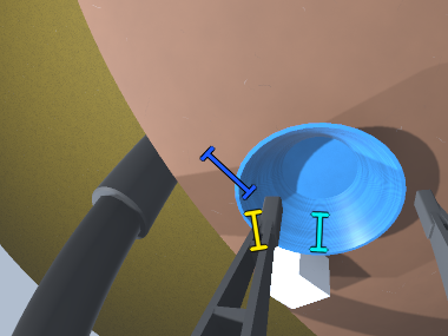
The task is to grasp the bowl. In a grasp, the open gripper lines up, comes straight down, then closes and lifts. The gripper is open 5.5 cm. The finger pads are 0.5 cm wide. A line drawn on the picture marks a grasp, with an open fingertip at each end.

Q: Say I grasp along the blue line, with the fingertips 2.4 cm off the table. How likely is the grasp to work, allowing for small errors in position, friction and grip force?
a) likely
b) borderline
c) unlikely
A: c
